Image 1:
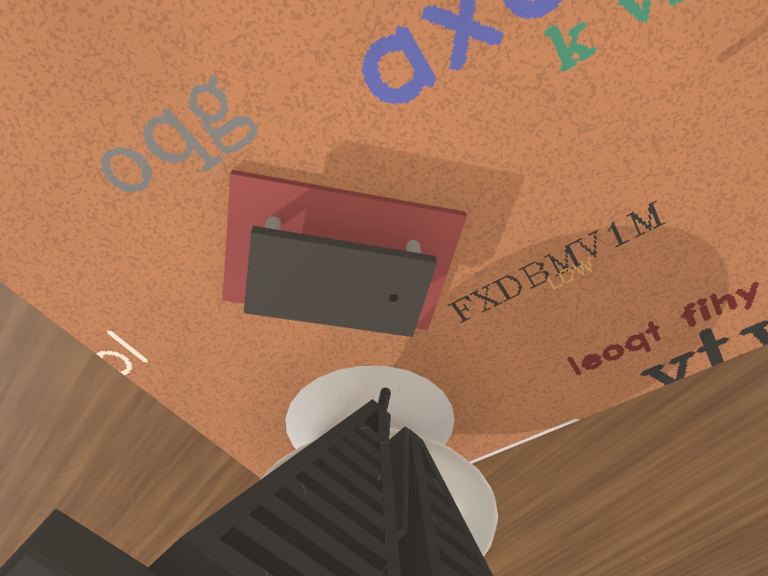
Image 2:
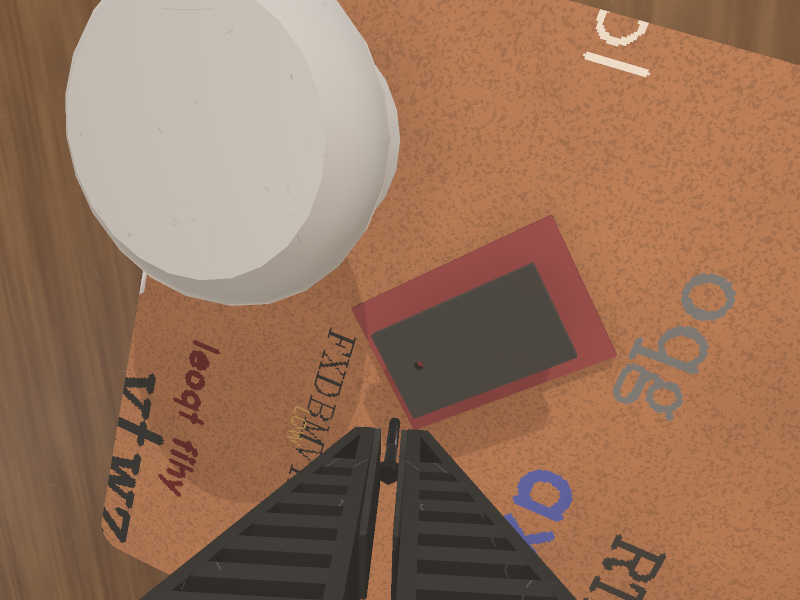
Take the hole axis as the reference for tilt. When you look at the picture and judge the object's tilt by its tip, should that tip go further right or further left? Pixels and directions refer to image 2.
The tip should go further right.
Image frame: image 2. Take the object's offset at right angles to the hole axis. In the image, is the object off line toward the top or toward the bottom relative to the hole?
Toward the top
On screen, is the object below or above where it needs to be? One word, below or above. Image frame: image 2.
above
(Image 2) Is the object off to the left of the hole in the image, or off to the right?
It's off to the right.
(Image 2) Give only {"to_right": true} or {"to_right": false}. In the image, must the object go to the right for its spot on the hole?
{"to_right": false}
